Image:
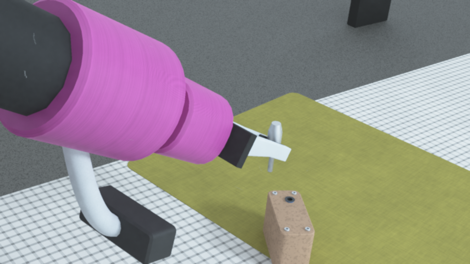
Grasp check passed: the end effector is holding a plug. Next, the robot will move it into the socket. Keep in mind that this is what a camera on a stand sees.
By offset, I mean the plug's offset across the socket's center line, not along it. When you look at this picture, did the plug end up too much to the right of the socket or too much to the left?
left

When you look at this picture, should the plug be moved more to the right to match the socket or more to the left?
right

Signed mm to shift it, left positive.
-19 mm

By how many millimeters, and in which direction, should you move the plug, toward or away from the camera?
4 mm away from the camera

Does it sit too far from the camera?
No.

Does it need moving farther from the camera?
Yes.
